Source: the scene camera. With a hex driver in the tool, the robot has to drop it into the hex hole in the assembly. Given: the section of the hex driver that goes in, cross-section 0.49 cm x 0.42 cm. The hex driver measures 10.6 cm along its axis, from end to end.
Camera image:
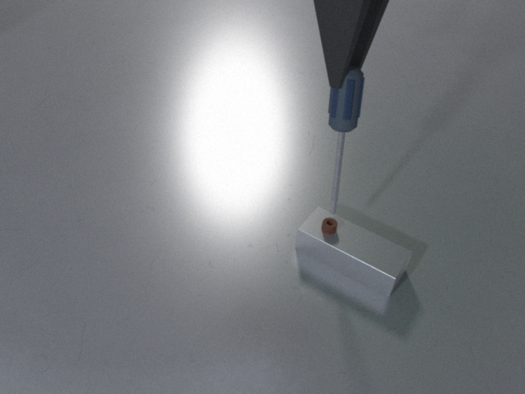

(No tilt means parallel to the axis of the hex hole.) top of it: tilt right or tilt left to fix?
right
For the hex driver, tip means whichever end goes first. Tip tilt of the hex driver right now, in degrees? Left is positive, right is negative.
-5°
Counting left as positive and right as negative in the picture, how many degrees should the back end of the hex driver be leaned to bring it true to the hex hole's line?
-5°
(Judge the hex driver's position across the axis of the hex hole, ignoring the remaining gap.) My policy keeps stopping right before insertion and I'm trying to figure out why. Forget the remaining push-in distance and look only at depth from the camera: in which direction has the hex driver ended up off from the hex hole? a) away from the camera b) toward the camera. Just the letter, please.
a
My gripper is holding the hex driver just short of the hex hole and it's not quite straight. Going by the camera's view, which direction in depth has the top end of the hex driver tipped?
Away from the camera
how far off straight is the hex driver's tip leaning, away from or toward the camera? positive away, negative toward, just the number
-14°
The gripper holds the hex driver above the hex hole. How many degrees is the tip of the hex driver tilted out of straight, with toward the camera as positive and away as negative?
+14°
